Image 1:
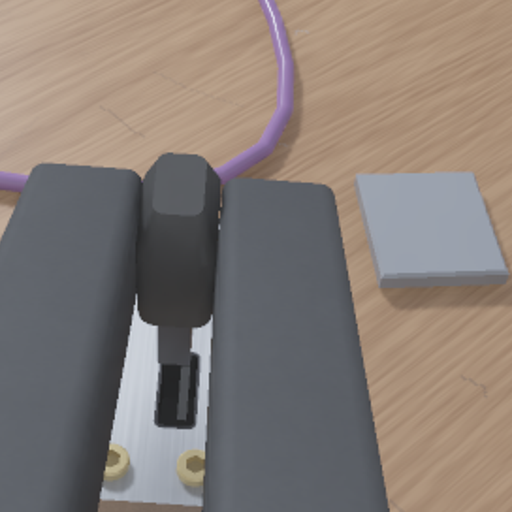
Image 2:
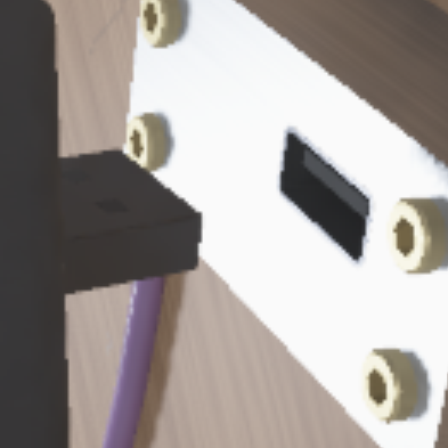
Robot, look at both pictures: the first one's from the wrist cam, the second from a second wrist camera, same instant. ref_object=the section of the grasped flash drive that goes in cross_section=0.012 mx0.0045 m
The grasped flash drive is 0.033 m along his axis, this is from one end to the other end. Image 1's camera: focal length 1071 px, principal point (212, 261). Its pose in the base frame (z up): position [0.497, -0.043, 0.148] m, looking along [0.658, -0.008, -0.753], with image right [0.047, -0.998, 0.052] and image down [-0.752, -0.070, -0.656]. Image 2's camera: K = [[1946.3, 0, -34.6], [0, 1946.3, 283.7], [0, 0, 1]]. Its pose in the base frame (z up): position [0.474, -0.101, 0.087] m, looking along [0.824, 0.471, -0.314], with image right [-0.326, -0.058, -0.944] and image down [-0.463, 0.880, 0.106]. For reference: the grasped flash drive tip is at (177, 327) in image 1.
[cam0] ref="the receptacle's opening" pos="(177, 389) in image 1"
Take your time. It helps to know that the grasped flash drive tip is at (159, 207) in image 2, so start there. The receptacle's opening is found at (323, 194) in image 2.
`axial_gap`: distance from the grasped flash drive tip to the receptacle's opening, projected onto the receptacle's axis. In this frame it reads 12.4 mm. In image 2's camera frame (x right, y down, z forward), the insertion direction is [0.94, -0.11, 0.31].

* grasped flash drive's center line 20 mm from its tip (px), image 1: (178, 245)
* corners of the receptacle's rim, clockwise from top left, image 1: (163, 352), (198, 355), (193, 427), (156, 424)
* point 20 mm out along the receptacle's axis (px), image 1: (182, 304)
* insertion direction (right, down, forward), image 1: [-0.05, 0.66, 0.75]
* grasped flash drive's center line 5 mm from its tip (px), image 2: (99, 217)
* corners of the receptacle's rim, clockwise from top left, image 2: (288, 127), (372, 199), (360, 265), (279, 190)
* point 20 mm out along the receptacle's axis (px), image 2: (72, 220)
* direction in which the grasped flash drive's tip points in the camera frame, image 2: [0.90, -0.17, 0.41]
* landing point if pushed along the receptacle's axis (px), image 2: (310, 191)
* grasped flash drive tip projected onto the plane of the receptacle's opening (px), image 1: (174, 378)
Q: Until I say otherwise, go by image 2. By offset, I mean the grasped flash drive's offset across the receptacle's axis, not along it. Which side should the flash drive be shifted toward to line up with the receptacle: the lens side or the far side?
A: the lens side
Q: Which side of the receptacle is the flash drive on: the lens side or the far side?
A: the far side
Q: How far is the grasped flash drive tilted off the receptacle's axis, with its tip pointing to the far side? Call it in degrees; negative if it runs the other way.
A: 5.9
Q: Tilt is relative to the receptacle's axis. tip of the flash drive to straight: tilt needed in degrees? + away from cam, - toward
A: -5.9°
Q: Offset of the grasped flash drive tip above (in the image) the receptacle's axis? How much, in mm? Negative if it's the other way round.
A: 0
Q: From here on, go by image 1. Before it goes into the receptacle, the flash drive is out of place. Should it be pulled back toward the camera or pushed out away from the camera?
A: Pulled back
